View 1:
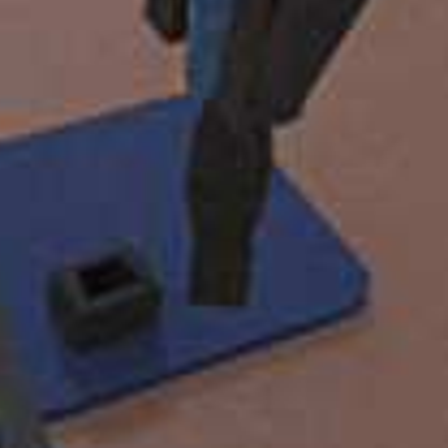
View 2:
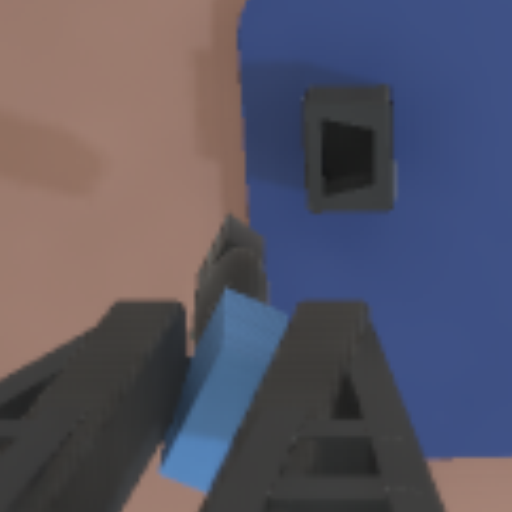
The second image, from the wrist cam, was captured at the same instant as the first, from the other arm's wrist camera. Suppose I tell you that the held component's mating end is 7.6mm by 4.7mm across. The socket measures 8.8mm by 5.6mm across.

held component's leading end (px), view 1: (216, 295)
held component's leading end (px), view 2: (233, 250)
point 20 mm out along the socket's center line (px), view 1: (119, 162)
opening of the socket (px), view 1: (106, 276)
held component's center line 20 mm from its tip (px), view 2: (230, 312)
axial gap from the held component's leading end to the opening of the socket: 4.3 mm
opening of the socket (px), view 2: (348, 157)
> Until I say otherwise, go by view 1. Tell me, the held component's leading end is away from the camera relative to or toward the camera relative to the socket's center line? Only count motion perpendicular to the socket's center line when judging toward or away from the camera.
toward
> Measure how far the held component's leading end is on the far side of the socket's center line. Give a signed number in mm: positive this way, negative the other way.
-4.9
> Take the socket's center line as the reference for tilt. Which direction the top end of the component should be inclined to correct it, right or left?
It should be inclined to the right.
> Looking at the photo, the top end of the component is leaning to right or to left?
left
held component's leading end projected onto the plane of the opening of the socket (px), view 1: (211, 318)
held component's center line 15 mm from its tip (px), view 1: (225, 202)
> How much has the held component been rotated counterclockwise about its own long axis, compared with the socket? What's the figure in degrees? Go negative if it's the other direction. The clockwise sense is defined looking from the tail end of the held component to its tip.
-28
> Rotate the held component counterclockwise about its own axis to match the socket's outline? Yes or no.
yes
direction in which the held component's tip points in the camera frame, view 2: [-0.17, -0.31, 0.94]
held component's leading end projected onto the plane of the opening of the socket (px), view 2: (237, 239)
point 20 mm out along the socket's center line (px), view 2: (338, 208)
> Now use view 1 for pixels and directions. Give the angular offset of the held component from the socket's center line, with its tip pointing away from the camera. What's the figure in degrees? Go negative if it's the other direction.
-4
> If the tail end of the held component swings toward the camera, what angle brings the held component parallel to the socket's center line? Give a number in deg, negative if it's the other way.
4
